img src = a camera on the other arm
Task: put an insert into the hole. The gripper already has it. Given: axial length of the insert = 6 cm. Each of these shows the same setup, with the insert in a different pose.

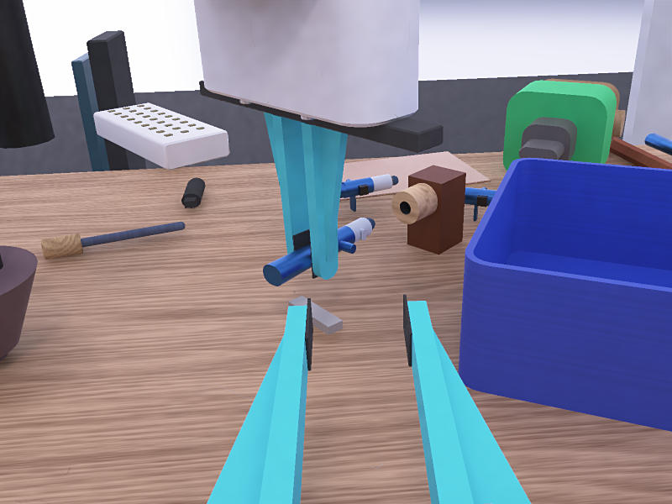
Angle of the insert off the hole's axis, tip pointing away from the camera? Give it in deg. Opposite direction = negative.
2

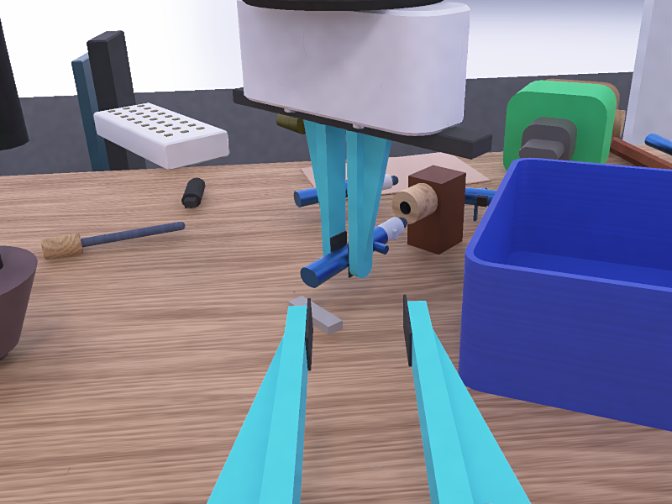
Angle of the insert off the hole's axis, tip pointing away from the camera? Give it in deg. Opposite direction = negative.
-2
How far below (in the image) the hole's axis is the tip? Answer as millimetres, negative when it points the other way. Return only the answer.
5.2

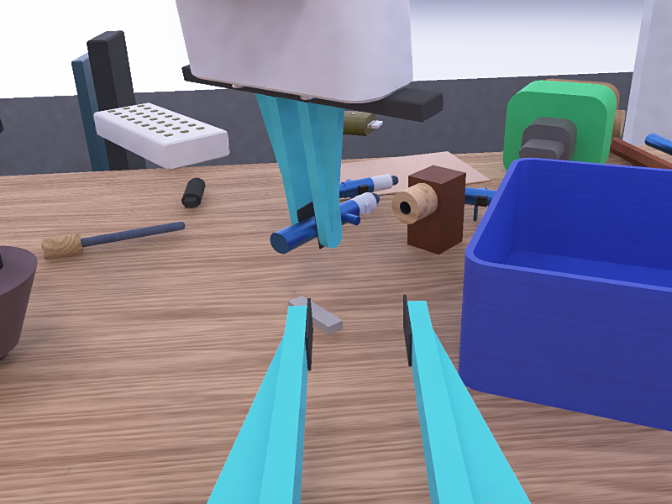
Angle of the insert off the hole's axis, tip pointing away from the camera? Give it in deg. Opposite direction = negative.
2
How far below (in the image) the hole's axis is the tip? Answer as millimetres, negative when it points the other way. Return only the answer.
-9.4

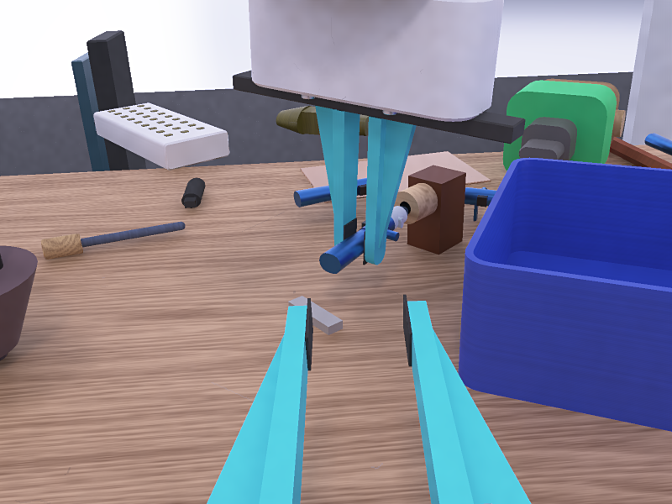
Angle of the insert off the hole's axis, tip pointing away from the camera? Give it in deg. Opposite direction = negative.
8
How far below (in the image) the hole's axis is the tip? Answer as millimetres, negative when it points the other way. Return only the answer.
1.1

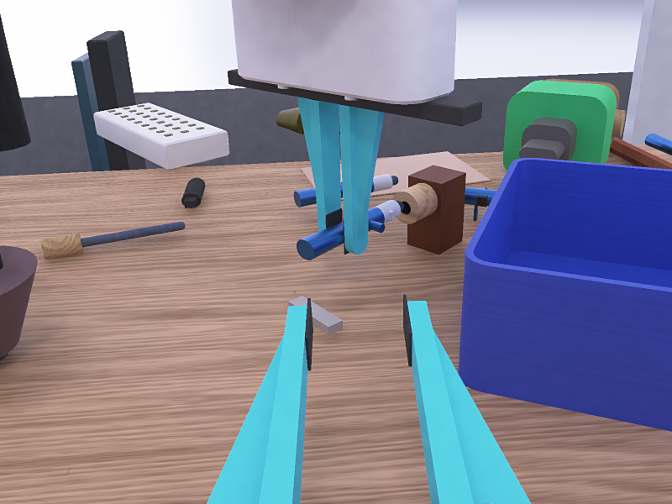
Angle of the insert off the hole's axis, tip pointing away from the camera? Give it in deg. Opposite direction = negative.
0
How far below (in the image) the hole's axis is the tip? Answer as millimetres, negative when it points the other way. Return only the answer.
-1.9

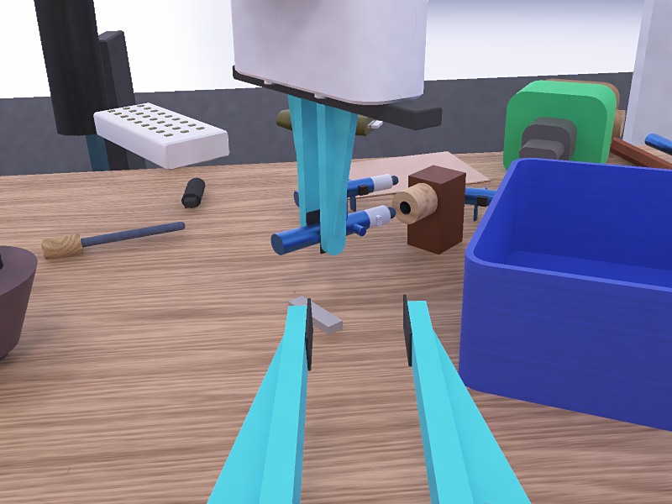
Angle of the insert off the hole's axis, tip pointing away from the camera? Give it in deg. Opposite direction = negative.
-8
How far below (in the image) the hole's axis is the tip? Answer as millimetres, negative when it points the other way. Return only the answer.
-0.7

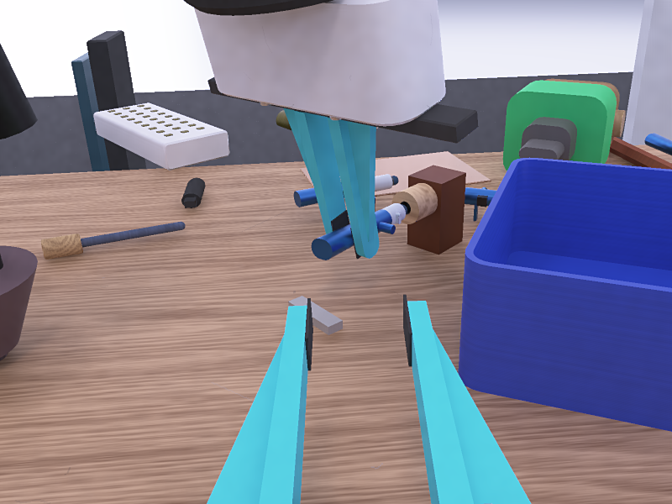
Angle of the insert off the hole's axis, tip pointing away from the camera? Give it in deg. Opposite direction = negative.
8

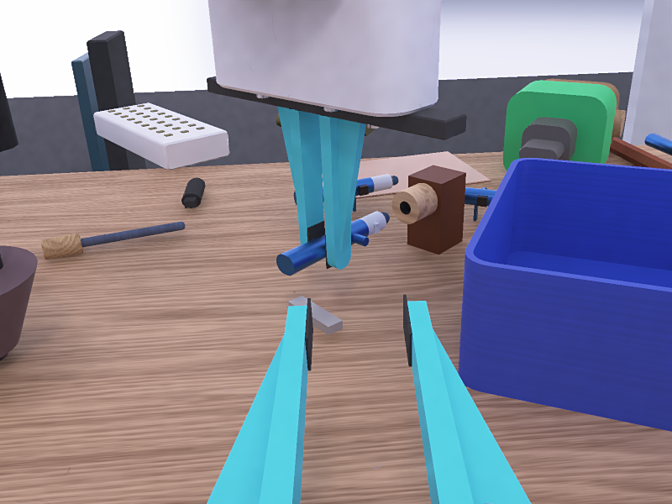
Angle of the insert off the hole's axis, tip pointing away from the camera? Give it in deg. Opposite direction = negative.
0
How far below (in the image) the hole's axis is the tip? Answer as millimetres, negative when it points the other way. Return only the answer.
0.0
